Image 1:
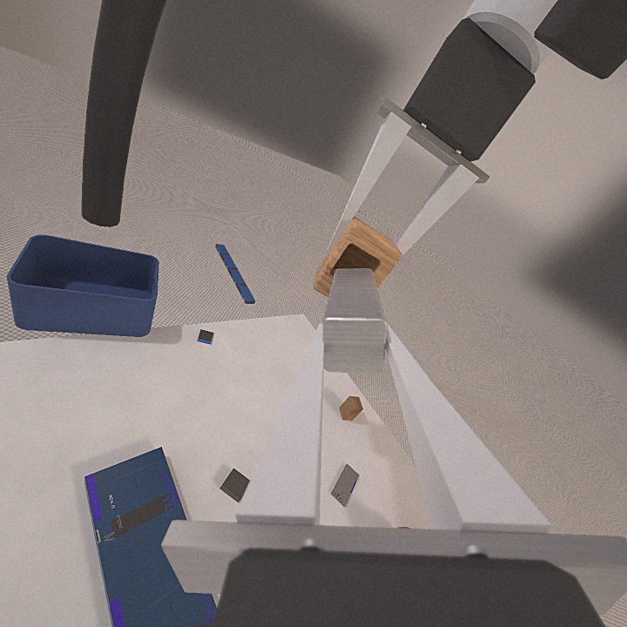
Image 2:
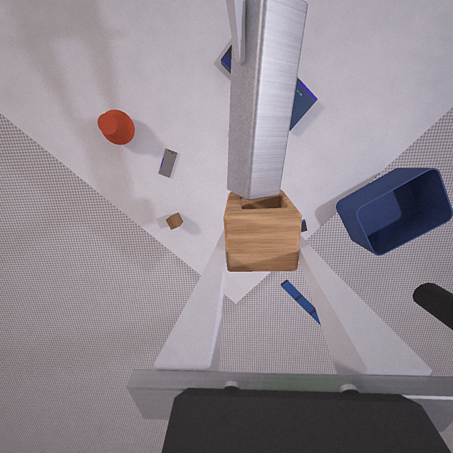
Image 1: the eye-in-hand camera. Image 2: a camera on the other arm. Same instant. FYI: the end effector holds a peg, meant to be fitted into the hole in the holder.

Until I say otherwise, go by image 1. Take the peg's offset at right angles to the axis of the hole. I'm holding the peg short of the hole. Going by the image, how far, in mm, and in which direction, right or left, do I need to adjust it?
4 mm, right

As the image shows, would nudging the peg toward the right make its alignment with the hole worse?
No

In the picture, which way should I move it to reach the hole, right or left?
right

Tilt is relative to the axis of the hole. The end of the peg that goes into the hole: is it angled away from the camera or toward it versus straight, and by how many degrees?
Away from the camera, 6°

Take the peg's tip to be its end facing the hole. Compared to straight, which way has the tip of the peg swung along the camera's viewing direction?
Away from the camera

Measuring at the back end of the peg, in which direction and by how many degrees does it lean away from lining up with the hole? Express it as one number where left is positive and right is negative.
+2°

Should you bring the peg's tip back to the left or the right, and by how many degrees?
The left, 2°

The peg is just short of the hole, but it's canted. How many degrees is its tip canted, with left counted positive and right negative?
-2°

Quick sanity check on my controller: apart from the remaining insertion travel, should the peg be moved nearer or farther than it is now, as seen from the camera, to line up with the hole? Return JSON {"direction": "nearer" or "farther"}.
{"direction": "nearer"}

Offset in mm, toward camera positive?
-14 mm

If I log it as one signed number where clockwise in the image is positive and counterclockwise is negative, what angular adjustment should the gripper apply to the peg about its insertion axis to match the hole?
33°

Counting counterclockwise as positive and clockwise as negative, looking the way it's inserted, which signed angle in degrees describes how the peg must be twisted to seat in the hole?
-33°
